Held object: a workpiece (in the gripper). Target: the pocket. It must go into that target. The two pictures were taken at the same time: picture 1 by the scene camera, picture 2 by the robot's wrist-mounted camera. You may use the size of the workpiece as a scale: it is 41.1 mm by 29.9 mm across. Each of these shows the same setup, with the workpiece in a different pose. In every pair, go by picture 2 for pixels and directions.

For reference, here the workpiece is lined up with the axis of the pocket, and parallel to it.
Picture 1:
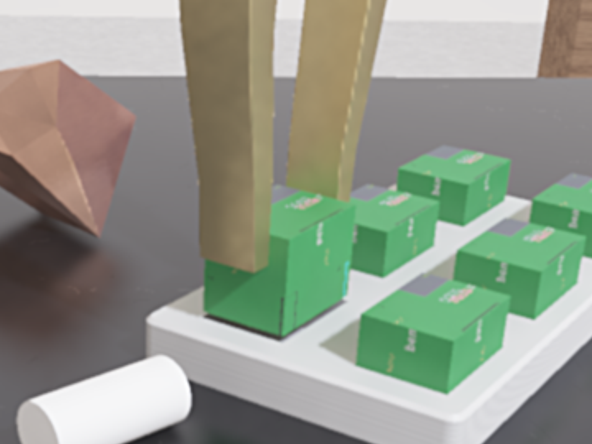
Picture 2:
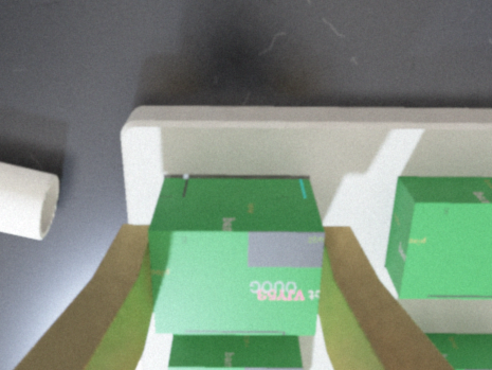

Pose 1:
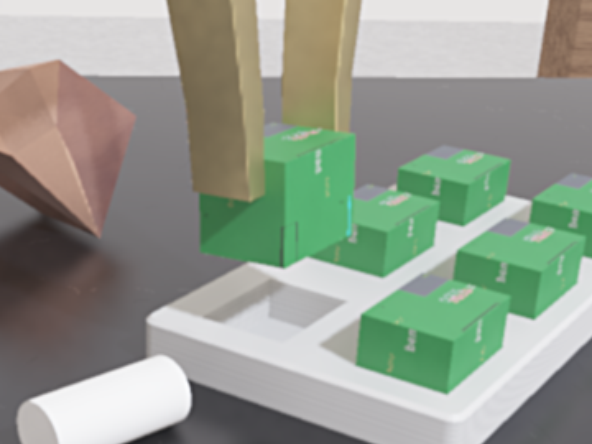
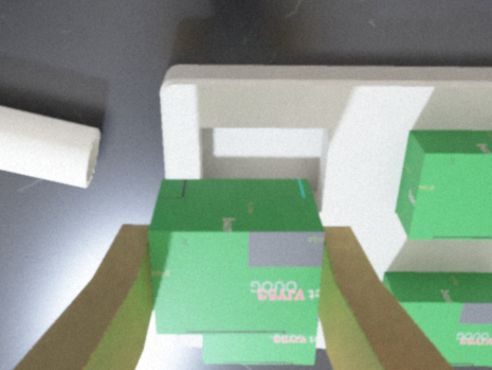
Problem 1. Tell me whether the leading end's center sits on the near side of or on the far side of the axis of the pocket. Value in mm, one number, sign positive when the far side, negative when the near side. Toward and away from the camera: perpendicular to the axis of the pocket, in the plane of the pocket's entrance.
+3.8
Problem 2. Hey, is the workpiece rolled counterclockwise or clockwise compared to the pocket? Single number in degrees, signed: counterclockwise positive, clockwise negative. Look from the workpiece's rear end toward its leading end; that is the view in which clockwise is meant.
0.0
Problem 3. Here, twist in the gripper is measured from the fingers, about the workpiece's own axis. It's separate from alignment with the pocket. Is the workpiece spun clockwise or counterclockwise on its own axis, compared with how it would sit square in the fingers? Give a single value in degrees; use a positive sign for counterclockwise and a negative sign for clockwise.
0.0
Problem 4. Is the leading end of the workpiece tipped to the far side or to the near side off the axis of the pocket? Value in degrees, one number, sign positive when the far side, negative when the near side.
+4.2
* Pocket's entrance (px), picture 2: (262, 171)
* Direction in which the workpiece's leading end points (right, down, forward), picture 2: [-0.01, -0.46, 0.89]

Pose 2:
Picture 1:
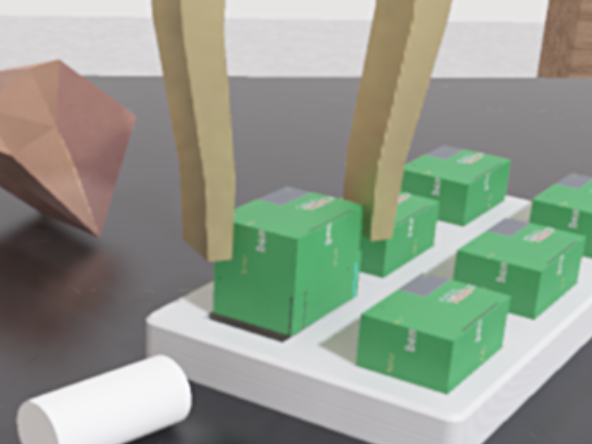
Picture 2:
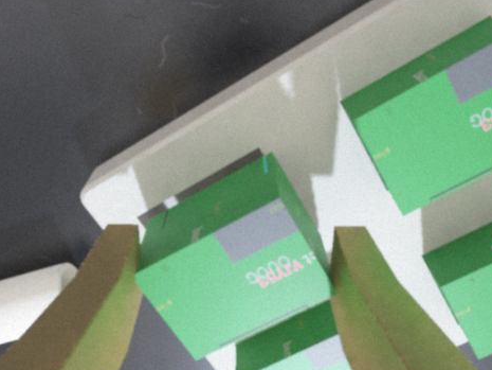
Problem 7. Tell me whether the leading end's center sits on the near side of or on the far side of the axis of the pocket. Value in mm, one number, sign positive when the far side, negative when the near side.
+0.2
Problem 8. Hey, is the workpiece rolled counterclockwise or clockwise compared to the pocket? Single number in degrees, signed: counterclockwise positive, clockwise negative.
-0.8
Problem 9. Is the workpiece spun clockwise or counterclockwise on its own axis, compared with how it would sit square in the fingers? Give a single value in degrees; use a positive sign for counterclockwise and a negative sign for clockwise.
+30.8
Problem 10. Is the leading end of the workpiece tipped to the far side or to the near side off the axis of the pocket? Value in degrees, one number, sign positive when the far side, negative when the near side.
+1.0
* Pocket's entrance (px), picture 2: (223, 224)
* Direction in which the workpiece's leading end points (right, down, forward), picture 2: [0.00, -0.44, 0.90]

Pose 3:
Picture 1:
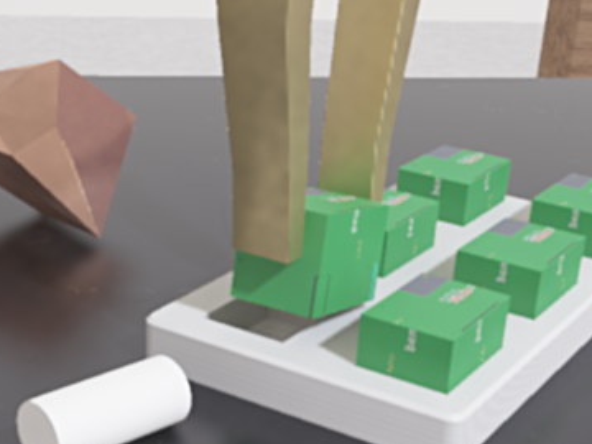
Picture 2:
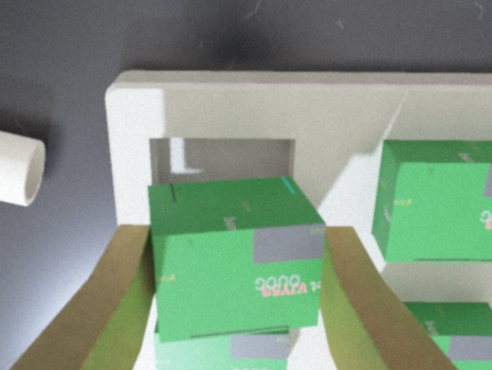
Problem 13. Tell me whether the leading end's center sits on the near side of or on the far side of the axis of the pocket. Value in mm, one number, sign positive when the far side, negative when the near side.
+9.9
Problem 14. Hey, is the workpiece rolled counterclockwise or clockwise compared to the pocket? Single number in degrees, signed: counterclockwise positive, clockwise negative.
0.0
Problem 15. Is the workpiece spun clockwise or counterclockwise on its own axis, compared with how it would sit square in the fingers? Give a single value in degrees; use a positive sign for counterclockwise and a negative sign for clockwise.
+0.1
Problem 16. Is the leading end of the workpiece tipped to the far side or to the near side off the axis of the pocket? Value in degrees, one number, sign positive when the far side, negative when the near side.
+2.1
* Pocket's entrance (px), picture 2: (222, 187)
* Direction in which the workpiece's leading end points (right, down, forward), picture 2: [-0.18, -0.42, 0.89]

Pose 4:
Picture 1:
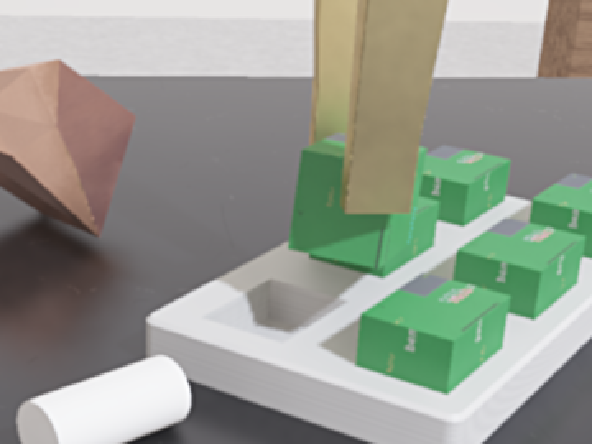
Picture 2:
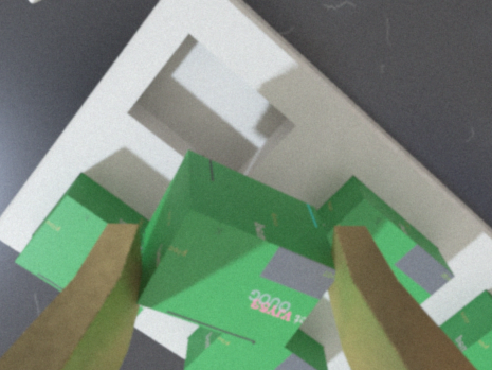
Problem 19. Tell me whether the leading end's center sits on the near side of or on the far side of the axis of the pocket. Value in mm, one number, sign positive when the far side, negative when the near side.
+23.6
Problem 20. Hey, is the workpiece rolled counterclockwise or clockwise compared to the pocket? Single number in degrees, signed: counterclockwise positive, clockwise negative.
+11.9
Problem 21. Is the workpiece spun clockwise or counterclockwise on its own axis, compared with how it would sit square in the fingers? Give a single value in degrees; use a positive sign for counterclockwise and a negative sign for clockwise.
-28.3
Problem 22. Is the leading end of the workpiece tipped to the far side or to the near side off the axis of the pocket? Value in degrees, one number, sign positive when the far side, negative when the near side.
-4.6
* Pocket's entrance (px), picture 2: (211, 119)
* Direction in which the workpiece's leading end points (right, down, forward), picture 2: [-0.09, -0.53, 0.84]

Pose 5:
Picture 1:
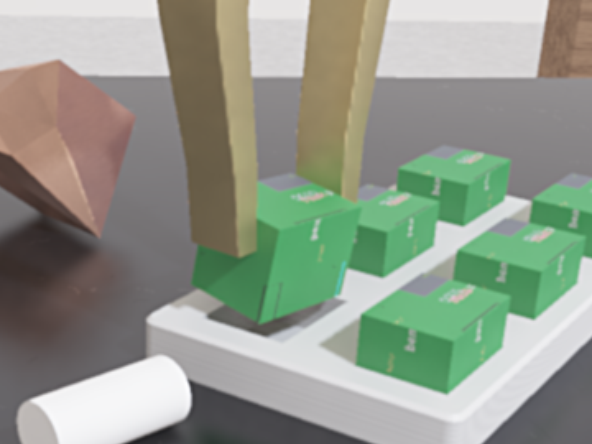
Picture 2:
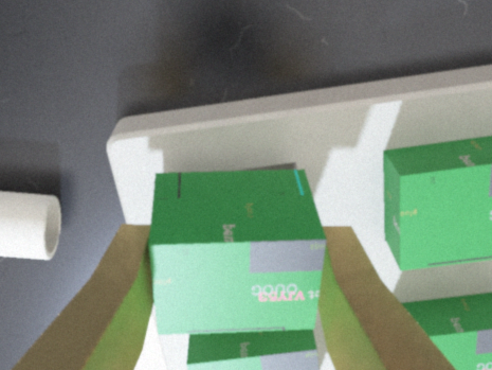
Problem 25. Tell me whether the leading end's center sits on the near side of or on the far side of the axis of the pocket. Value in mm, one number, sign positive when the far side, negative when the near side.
-3.9
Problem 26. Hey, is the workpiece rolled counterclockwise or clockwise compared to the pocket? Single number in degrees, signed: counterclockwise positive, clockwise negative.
-8.5
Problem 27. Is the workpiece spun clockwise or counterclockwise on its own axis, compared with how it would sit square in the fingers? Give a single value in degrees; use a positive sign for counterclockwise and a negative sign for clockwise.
-0.3
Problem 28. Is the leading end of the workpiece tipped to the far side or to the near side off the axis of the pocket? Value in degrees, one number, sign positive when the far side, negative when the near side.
-7.2
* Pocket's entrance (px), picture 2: (231, 217)
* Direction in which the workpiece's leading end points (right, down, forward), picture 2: [-0.07, -0.59, 0.80]
